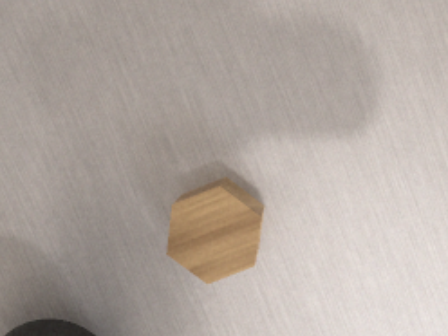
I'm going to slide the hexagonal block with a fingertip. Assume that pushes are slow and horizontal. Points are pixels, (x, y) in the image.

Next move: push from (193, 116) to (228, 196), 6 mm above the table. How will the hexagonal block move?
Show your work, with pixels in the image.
In the image, it goes mostly down.
The center of mass is at (217, 229).
The push's line passes right of the center of mass.
Pushing down, right of the center of mass, turns it clockwise.
Answer: It slides, and turns clockwise by about 25° (seen from above).
